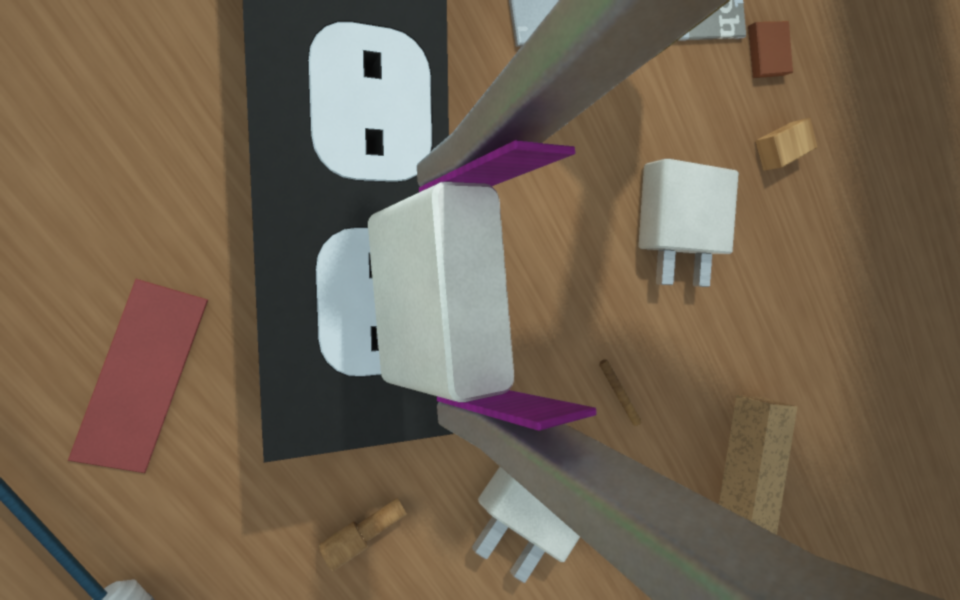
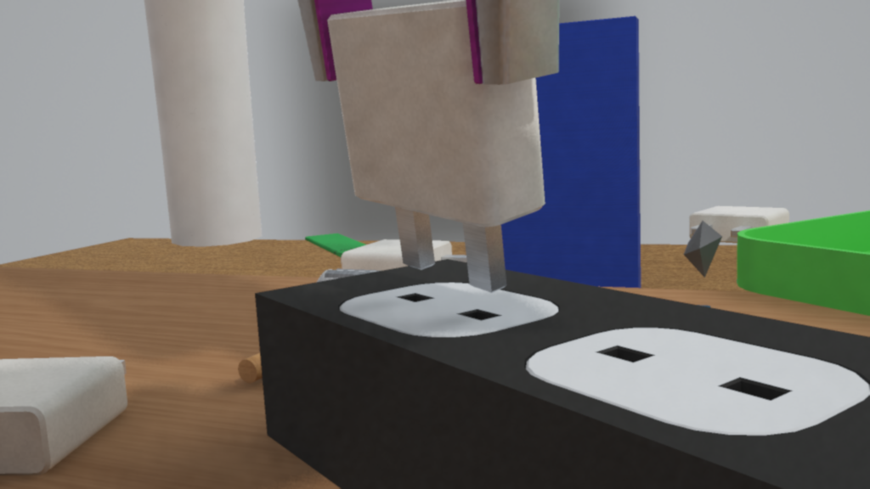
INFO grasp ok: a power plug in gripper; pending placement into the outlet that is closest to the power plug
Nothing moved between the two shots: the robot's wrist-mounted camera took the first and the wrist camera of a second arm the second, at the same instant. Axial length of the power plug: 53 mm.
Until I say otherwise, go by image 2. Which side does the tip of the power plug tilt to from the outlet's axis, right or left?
Right
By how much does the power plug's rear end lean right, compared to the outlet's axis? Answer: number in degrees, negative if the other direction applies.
-4
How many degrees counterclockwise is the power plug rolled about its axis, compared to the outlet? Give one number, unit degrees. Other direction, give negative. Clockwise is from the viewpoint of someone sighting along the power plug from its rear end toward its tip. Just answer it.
2
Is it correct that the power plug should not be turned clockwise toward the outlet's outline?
No
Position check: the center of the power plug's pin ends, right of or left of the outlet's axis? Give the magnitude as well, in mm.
Right, 1.6 mm
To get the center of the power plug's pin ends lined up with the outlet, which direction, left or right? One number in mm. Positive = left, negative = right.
1.6
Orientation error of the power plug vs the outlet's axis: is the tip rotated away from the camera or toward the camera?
Away
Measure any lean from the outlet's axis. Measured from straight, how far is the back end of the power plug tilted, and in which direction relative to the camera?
9°, toward the camera
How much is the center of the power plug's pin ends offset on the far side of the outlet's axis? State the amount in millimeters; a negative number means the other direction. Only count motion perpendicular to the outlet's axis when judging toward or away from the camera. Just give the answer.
-0.6
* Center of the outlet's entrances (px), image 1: (378, 302)
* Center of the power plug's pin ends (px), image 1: (380, 298)
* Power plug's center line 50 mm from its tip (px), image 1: (468, 291)
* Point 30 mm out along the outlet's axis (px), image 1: (405, 310)
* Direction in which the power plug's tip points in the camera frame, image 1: [-0.53, 0.03, 0.85]
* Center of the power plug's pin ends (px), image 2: (451, 275)
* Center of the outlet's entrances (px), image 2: (445, 305)
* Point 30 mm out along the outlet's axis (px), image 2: (438, 160)
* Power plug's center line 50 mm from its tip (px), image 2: (421, 24)
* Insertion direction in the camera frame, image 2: [0.05, 0.99, 0.15]
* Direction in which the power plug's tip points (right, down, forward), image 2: [0.12, 0.94, 0.31]
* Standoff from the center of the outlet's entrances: 6.3 mm
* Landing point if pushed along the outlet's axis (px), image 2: (453, 305)
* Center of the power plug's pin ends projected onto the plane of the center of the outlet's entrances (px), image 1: (375, 297)
